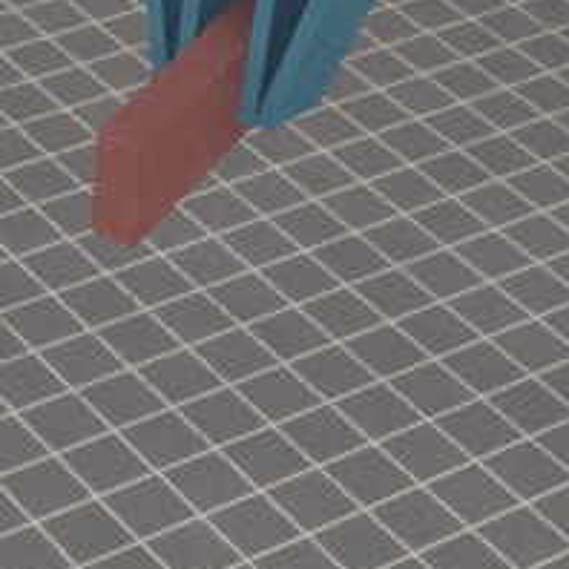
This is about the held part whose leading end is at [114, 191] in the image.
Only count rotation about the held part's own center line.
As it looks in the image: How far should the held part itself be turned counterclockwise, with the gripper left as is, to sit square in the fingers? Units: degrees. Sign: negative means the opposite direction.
3
